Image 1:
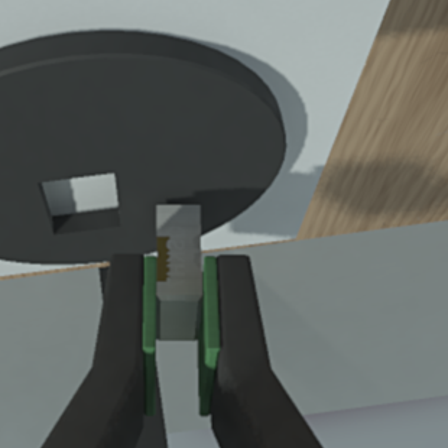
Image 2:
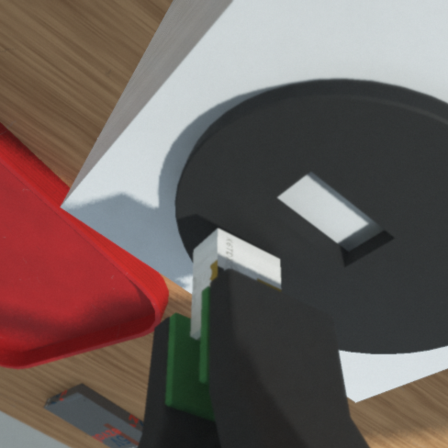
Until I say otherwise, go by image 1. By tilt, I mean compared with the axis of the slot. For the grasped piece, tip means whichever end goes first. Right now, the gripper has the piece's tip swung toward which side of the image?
Right
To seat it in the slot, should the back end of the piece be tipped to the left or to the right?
right
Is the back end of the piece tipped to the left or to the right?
left
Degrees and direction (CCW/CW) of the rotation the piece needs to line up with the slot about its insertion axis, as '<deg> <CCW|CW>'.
2 CCW
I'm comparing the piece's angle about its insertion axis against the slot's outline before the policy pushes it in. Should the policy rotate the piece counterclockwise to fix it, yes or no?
Yes.
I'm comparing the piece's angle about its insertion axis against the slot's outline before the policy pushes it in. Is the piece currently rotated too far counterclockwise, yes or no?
No.
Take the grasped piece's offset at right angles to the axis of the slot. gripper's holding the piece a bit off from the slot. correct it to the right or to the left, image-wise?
to the left
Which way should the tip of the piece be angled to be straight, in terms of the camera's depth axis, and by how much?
Toward the camera, 13°
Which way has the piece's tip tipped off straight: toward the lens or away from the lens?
Away from the lens, by 13°.
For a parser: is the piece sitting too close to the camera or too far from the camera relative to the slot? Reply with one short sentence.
It is too far from the camera.
